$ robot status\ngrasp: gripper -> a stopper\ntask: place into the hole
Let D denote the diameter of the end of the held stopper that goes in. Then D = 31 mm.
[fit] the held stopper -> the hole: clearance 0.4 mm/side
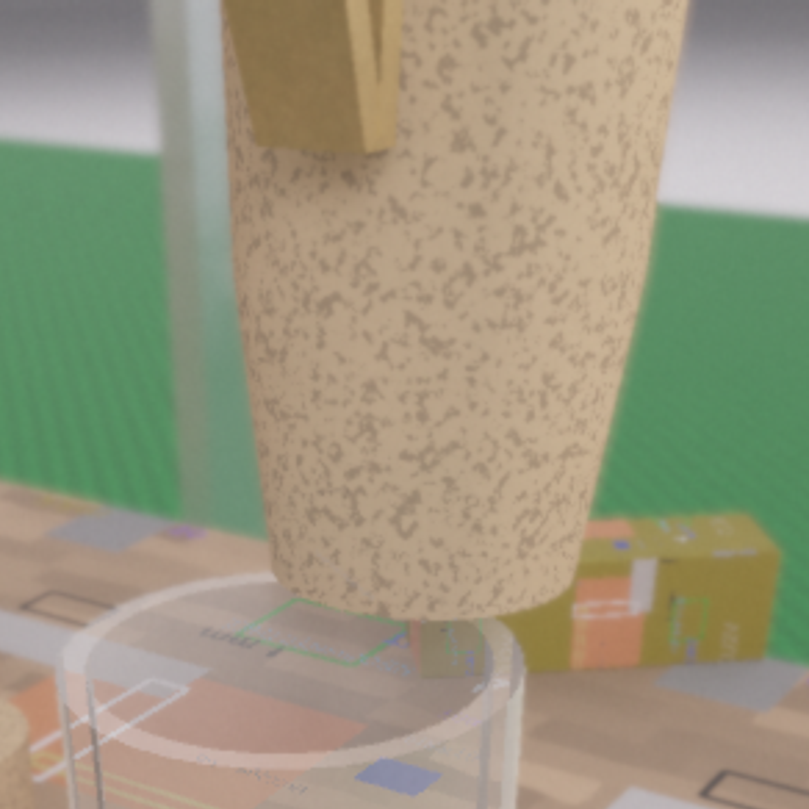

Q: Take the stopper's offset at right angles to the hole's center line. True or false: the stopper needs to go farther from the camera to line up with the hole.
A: False

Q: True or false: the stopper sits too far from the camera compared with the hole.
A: True

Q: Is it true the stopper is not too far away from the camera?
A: No

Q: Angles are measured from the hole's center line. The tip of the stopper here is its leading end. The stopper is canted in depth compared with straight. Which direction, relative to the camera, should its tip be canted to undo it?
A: Away from the camera

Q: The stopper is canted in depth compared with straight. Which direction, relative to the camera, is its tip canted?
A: Toward the camera

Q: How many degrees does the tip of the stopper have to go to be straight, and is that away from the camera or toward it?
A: 3°, away from the camera

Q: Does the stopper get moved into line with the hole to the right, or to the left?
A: left
